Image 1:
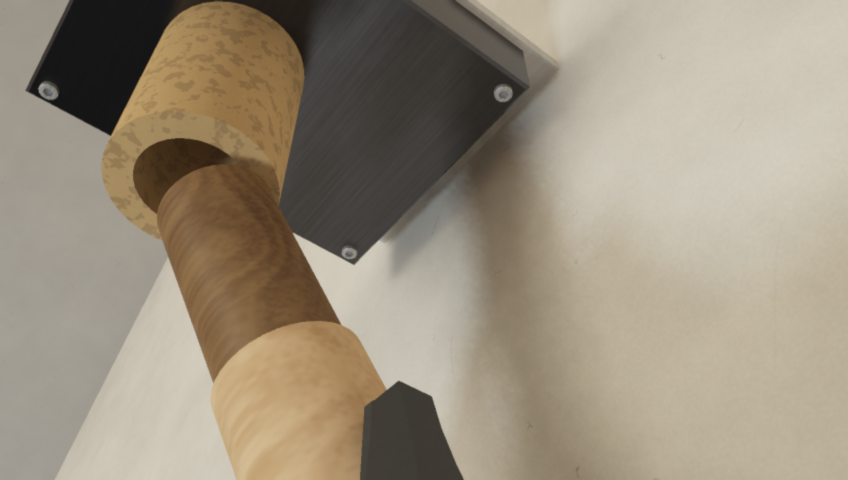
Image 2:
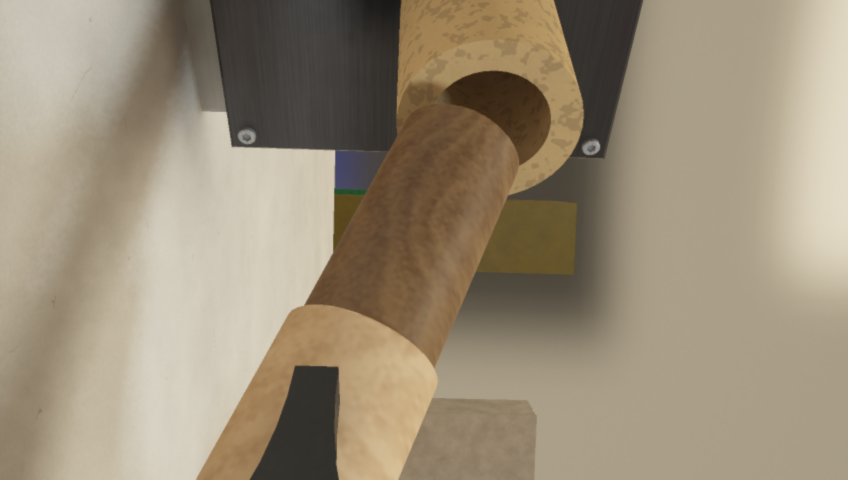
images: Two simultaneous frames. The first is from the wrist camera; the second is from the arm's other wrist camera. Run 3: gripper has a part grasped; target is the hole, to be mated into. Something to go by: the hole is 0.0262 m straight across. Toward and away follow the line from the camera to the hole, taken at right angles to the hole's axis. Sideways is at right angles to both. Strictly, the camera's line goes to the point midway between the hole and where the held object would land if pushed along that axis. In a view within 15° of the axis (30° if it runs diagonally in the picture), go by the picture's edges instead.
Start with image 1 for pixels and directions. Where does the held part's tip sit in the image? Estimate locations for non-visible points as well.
(213, 206)

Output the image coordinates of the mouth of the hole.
(191, 185)

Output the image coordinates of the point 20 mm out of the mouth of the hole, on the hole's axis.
(171, 244)

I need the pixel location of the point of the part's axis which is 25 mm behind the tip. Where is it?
(246, 279)

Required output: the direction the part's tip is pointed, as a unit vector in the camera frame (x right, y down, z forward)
[-0.43, -0.63, 0.64]

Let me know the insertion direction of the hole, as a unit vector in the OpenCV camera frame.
[0.00, -0.68, 0.74]

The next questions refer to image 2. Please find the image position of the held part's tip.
(463, 143)

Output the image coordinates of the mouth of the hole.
(489, 124)

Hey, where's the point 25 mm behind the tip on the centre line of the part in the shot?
(419, 234)

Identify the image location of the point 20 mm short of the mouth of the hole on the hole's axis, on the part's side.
(496, 182)

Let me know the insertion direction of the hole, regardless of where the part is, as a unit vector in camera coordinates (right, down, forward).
[0.00, -0.68, 0.74]

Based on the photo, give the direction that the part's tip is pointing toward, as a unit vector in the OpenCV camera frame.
[0.37, -0.77, 0.51]

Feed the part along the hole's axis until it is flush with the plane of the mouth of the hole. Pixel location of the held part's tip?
(462, 130)

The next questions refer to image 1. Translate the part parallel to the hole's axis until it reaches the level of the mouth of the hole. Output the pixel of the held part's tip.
(217, 193)

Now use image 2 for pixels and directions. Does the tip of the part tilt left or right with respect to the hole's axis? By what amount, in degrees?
23° right

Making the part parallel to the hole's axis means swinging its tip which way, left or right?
Left

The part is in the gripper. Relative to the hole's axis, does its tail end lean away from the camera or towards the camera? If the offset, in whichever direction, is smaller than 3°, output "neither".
Away

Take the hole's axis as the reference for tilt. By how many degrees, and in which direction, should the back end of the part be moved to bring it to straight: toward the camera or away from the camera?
11°, toward the camera
